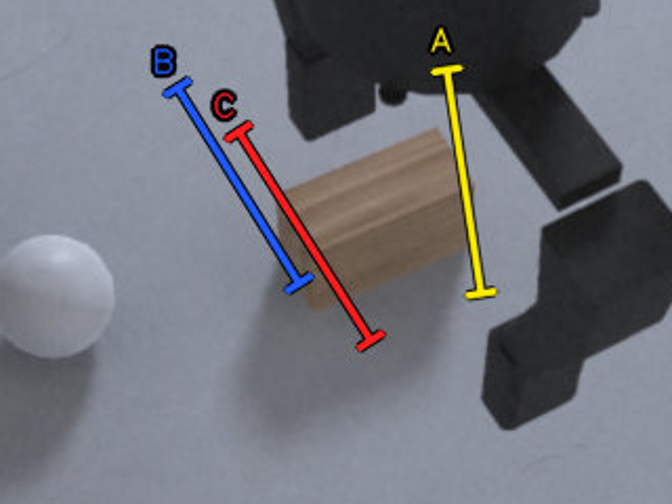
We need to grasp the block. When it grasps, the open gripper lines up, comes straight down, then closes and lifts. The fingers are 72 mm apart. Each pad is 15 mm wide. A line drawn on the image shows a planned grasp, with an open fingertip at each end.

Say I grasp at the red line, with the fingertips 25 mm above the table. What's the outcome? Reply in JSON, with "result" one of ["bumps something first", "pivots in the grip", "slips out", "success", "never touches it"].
{"result": "success"}
